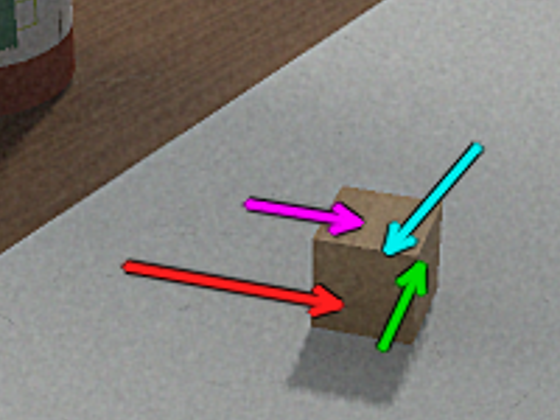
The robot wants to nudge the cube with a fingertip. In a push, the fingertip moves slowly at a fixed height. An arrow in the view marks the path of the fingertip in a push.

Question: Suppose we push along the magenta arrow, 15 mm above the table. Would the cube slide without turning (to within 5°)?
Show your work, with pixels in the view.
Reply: The push goes from [249, 204] to [357, 222].
In the view, it goes mostly right.
The center of mass is at [376, 264]. Projected to the push's height, it's at [377, 253].
The push's line passes above the center of mass.
Pushing right, above the center of mass, turns it clockwise.
Answer: No
